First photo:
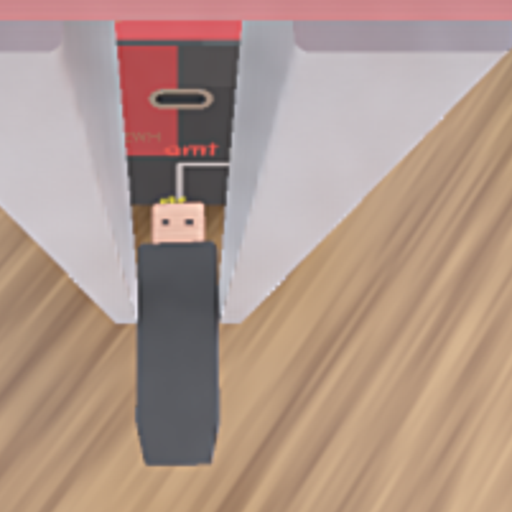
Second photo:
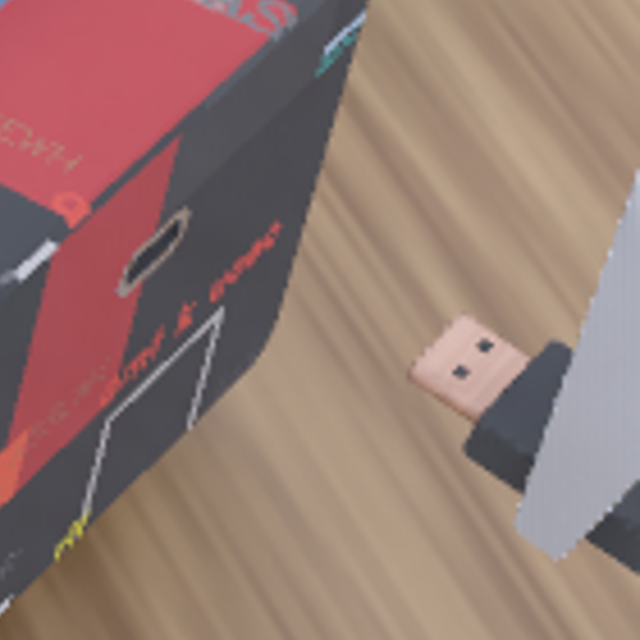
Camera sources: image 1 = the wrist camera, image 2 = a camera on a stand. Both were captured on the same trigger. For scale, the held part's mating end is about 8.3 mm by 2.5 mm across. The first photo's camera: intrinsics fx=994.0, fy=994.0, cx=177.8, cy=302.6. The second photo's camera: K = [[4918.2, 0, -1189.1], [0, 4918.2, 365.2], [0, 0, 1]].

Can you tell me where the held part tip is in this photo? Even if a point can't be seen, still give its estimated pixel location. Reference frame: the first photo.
(178, 205)

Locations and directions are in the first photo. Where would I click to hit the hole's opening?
(181, 99)

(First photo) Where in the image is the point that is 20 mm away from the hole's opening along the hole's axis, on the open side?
(181, 196)

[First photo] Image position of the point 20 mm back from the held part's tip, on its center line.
(178, 327)

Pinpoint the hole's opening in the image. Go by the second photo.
(153, 252)

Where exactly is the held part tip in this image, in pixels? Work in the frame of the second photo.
(433, 344)

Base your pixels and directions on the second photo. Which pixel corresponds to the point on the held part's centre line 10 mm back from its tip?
(538, 415)

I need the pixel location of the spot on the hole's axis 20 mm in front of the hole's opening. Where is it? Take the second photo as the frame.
(361, 362)

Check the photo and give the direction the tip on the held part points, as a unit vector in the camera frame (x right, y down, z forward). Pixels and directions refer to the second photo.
[-0.73, -0.58, 0.37]

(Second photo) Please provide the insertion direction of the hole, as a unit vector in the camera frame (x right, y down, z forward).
[-0.74, -0.47, 0.49]

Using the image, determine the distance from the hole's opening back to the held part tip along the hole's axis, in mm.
25.5 mm

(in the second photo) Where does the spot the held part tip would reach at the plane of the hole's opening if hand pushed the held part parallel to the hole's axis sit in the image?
(163, 203)

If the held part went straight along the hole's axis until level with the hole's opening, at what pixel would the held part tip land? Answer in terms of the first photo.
(177, 76)

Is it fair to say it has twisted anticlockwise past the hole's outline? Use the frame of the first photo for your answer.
Yes

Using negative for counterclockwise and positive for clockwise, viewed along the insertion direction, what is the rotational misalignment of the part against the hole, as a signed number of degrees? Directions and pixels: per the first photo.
-6°

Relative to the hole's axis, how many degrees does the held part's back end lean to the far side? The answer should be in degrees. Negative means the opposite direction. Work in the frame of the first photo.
9

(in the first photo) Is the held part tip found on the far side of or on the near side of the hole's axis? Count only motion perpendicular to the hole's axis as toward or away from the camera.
Near side

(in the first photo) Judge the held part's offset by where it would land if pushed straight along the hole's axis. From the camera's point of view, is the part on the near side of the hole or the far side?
The near side.

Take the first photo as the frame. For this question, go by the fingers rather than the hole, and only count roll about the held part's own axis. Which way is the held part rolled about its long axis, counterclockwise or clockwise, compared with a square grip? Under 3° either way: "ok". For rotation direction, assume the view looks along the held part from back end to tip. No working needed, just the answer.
Counterclockwise

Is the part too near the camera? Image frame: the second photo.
Yes

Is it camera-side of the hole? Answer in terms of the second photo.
Yes.
